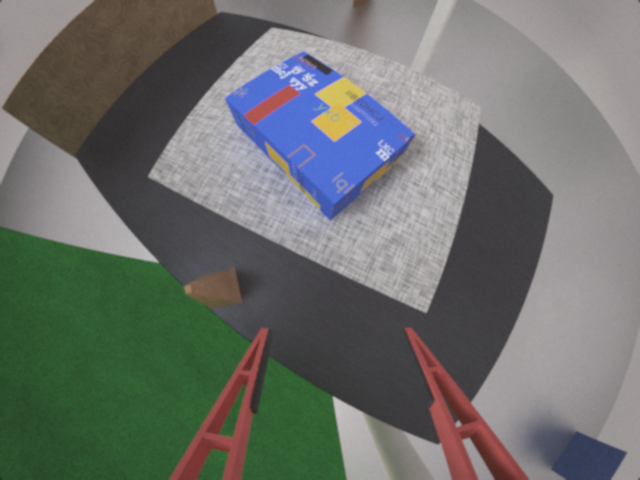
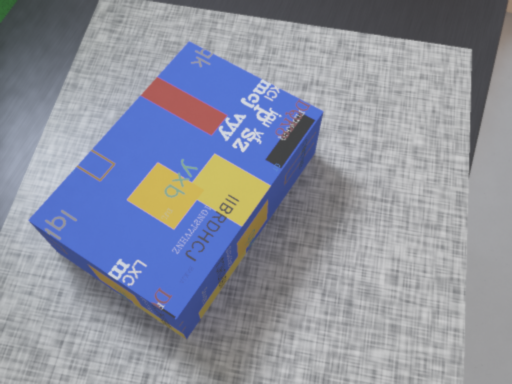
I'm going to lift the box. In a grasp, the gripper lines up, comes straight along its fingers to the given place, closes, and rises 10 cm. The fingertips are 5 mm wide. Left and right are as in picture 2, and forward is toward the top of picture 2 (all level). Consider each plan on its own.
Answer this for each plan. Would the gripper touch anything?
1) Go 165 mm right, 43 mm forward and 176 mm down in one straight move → Yes
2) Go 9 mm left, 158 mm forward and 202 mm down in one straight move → Yes
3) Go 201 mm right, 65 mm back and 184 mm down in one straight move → Yes
